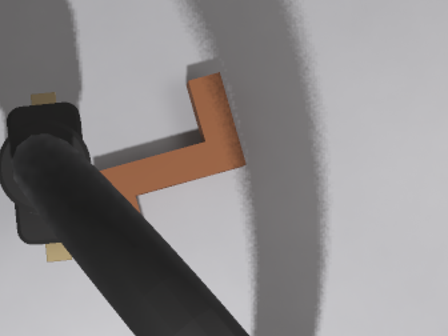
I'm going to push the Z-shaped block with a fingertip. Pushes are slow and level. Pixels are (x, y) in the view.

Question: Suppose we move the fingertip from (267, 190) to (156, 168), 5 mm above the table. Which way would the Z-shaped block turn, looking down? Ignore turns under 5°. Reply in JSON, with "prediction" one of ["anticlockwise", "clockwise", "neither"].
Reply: {"prediction": "anticlockwise"}
